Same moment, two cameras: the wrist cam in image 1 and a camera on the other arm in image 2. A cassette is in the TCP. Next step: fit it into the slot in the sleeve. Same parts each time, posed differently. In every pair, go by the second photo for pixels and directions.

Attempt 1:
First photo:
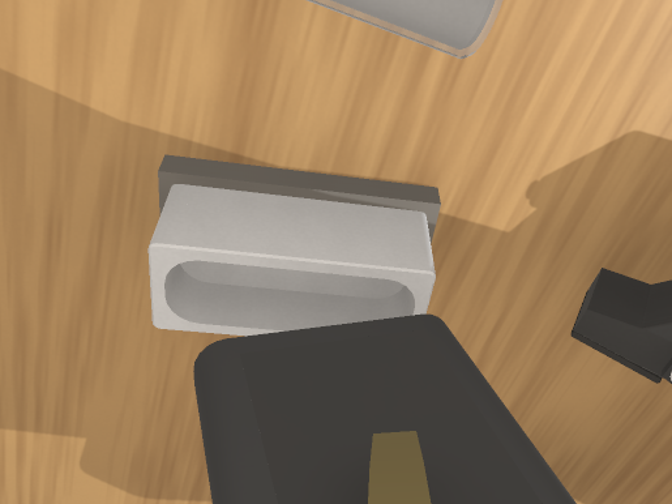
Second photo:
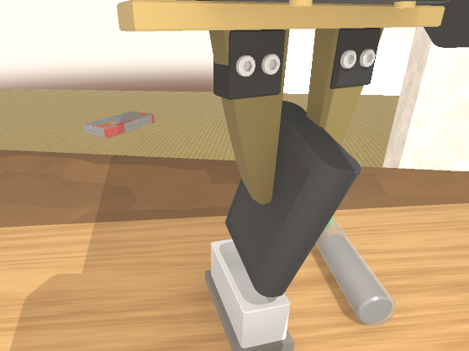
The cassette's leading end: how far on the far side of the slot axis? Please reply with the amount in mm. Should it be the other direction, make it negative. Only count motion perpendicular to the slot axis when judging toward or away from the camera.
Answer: -6.3

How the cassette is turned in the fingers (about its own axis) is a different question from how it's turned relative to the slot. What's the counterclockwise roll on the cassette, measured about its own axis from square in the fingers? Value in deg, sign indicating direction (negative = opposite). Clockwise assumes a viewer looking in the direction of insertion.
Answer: -9.7

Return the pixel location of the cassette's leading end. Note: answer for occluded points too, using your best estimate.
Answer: [252, 253]

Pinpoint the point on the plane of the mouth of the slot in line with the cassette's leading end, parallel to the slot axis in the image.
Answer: [251, 278]

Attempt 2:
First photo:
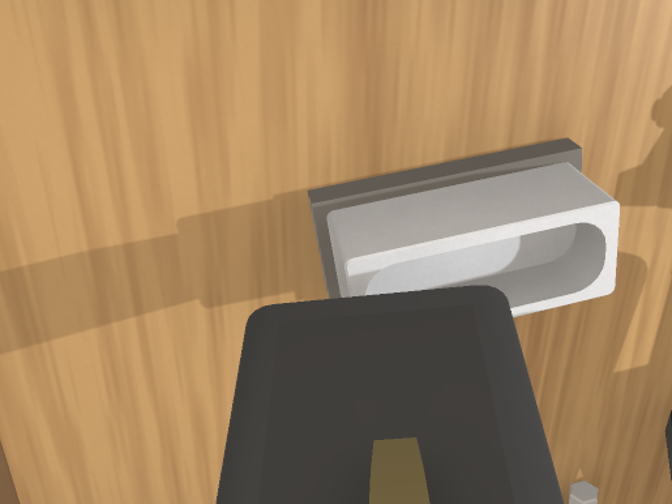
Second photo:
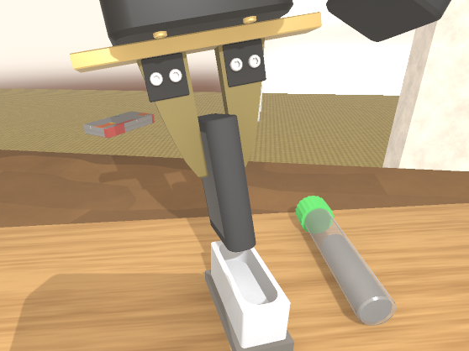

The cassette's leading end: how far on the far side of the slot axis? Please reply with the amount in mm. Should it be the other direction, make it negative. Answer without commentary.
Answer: 20.5

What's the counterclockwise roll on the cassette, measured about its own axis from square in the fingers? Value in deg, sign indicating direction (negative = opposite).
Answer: 2.1

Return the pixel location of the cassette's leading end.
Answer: [231, 233]

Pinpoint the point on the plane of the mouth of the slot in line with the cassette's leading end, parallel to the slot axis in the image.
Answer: [231, 242]
